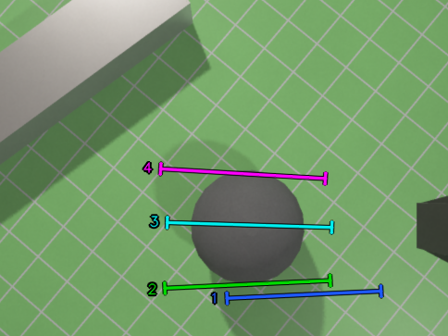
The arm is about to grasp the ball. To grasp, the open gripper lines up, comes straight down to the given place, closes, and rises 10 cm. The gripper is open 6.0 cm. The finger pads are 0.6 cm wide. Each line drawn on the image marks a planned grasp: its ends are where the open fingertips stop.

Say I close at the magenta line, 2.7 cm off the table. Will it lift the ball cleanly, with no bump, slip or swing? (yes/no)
no
